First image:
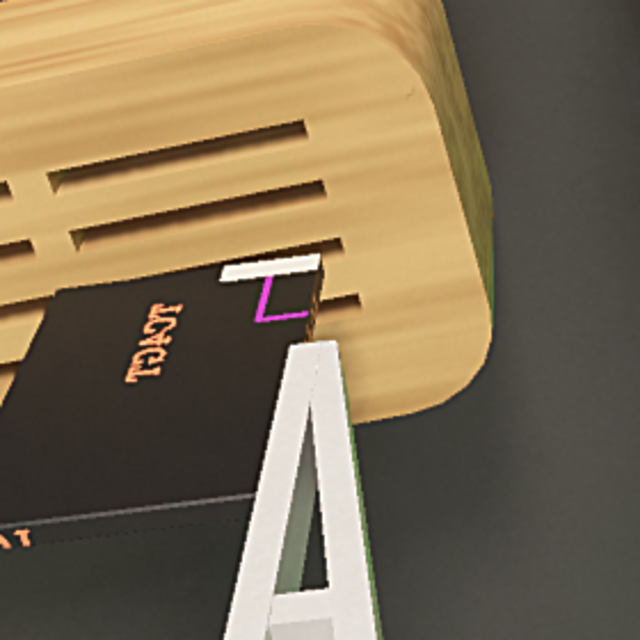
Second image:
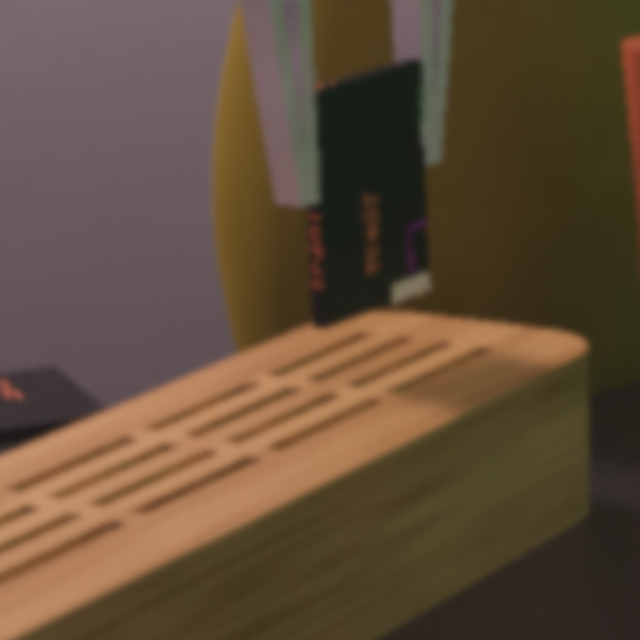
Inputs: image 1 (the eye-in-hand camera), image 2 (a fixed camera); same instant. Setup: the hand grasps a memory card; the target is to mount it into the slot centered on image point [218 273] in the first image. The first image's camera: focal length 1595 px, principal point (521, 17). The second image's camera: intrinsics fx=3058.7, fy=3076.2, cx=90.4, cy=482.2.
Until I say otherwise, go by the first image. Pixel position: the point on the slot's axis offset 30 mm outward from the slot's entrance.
(155, 486)
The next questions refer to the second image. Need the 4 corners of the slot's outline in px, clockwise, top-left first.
(343, 385), (438, 341), (454, 343), (359, 387)
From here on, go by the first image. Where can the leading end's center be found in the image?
(190, 280)
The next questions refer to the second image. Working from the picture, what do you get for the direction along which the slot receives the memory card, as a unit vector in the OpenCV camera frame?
[0.06, 0.95, 0.30]
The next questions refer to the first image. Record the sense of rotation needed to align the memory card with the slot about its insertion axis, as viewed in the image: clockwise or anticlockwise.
anticlockwise
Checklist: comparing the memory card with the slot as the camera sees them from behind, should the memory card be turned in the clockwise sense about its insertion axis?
No
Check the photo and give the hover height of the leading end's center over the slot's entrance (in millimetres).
7.3 mm
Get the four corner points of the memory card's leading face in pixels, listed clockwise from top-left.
(56, 287), (320, 252), (325, 272), (62, 307)
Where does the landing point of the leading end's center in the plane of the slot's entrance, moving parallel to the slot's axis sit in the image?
(204, 237)
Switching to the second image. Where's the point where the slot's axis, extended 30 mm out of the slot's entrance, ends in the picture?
(393, 145)
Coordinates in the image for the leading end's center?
(372, 308)
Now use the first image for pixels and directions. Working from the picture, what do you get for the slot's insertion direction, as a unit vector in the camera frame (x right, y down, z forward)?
[-0.01, -0.40, 0.92]
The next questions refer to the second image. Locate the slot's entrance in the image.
(400, 364)
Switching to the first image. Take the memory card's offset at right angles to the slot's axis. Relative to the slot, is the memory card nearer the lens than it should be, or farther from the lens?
Nearer
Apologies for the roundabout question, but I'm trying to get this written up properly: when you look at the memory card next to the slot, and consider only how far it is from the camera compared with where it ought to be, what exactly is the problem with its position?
It's too close to the camera
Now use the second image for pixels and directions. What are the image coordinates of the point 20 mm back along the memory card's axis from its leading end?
(365, 163)
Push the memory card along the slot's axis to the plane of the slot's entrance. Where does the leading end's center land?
(374, 360)
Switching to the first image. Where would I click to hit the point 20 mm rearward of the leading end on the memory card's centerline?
(143, 419)
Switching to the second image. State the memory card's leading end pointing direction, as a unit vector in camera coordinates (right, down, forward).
[0.07, 0.95, 0.29]
